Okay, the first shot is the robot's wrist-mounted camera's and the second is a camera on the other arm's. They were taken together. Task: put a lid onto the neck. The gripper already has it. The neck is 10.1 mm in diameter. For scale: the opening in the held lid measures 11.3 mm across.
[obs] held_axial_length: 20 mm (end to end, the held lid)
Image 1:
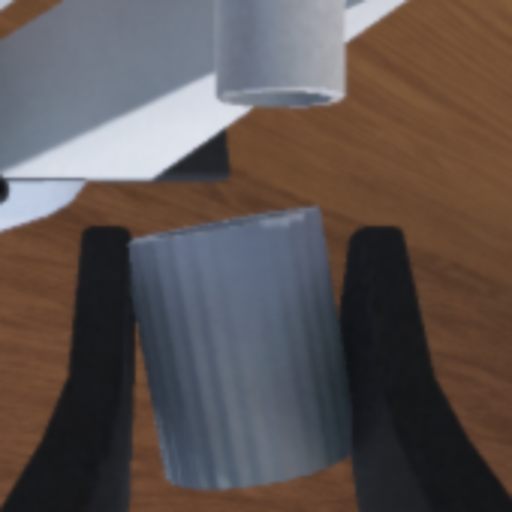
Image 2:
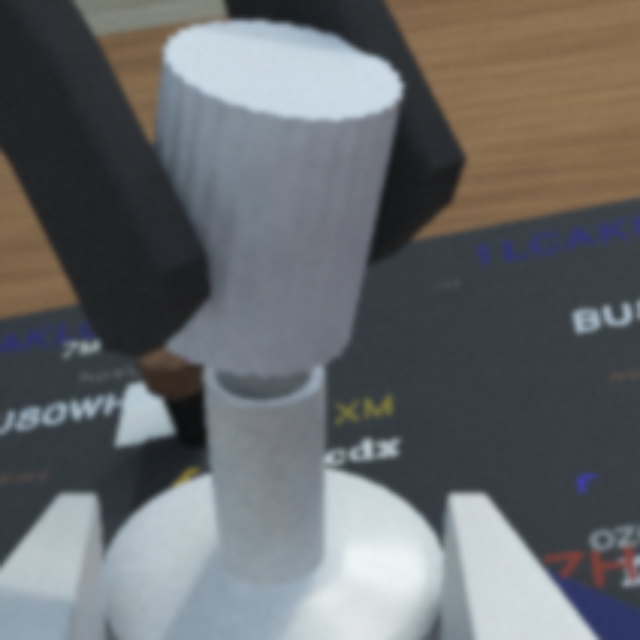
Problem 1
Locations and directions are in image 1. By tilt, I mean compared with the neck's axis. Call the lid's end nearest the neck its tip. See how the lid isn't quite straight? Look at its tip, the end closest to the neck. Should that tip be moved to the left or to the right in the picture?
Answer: Right
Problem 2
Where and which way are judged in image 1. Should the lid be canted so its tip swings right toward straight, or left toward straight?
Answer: Right
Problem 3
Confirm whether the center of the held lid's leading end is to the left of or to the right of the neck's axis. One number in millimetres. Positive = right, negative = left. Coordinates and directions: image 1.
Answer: -4.8
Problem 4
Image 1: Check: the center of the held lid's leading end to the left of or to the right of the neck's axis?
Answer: left
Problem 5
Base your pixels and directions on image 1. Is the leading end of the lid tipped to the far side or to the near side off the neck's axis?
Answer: near side
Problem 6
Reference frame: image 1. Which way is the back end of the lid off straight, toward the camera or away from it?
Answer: Away from the camera, by 4°.
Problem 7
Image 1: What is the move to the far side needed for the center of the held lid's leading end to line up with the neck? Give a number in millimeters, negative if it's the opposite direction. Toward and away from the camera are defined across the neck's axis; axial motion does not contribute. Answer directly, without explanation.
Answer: -4.2
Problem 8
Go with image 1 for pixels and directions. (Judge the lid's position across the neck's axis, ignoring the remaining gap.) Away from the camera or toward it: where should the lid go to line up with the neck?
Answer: Toward it
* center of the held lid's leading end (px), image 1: (219, 225)
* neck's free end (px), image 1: (279, 99)
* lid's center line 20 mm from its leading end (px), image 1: (261, 456)
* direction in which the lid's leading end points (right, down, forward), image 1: [-0.18, -0.97, -0.13]
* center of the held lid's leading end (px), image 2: (243, 316)
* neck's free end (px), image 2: (263, 371)
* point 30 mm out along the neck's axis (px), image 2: (248, 29)
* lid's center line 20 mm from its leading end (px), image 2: (283, 69)
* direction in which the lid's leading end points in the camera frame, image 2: [-0.16, 0.79, 0.60]
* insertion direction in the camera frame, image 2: [0.03, 0.76, 0.65]
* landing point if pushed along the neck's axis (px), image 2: (248, 417)
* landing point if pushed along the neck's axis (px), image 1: (220, 107)
